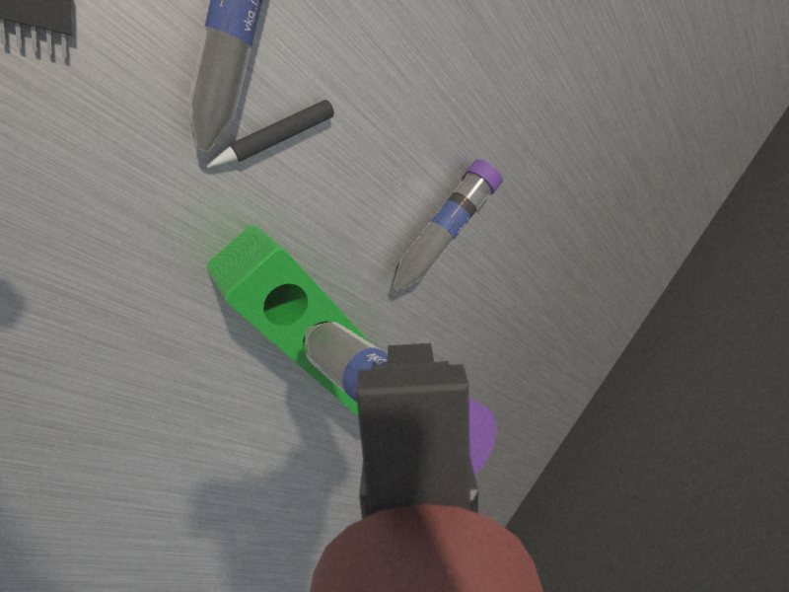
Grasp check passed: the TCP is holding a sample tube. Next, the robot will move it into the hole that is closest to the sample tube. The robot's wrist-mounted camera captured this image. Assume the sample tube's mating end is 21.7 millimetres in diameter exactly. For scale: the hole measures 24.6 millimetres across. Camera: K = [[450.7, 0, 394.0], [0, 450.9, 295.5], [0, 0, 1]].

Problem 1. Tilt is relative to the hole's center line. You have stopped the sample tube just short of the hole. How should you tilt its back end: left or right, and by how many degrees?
Left, 3°
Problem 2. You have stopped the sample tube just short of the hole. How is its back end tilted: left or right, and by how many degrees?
Right, 3°
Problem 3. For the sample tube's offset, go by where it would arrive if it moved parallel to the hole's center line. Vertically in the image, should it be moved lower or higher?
Higher
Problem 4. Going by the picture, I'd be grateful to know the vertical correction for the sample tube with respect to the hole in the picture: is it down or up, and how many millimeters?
Up, 1.5 mm
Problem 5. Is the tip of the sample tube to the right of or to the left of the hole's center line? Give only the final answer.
right
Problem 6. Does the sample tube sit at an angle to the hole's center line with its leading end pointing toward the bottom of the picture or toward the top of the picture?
down
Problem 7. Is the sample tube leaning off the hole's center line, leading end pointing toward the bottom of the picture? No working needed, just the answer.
yes
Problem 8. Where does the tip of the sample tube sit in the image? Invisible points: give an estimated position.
(310, 332)
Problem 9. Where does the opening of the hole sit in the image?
(286, 305)
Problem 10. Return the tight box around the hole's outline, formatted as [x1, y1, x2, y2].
[263, 283, 307, 325]
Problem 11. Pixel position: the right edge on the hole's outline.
(307, 300)
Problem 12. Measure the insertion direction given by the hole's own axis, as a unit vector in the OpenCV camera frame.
[-0.52, -0.36, 0.78]
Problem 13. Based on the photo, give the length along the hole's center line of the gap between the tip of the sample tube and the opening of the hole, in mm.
31.7
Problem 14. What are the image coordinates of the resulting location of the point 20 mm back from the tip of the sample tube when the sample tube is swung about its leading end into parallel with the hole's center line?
(326, 350)
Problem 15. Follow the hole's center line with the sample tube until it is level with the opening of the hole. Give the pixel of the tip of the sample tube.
(288, 307)
